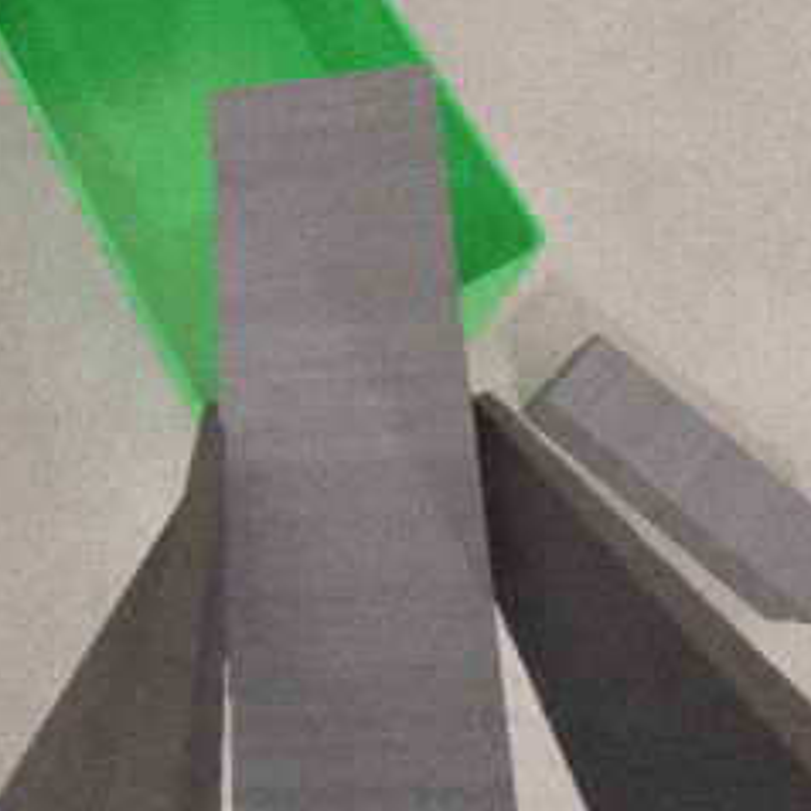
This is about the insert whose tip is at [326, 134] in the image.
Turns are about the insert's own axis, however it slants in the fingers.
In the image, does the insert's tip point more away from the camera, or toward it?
away
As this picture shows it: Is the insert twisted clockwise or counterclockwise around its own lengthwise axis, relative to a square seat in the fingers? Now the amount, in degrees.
7° counterclockwise
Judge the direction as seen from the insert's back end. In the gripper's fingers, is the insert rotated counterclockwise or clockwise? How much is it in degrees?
7° counterclockwise
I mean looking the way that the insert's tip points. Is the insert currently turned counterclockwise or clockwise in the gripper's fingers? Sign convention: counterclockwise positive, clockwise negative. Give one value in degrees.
7
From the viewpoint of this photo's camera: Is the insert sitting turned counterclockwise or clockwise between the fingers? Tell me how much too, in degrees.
7° counterclockwise
